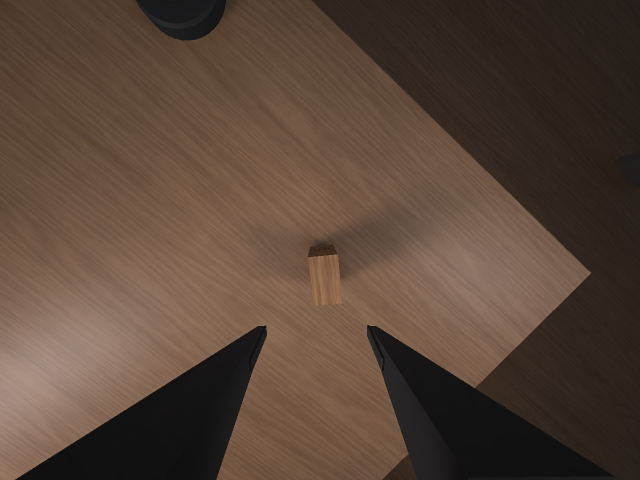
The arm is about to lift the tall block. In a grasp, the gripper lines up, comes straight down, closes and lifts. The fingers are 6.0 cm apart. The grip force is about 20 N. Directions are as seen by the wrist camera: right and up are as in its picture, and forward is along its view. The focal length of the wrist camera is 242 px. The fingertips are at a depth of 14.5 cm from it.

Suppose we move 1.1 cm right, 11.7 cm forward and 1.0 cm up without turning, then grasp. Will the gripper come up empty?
No

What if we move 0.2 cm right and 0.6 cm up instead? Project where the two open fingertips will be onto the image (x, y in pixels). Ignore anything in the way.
(270, 321) and (370, 320)

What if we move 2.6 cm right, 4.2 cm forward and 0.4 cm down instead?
(312, 315) and (390, 315)
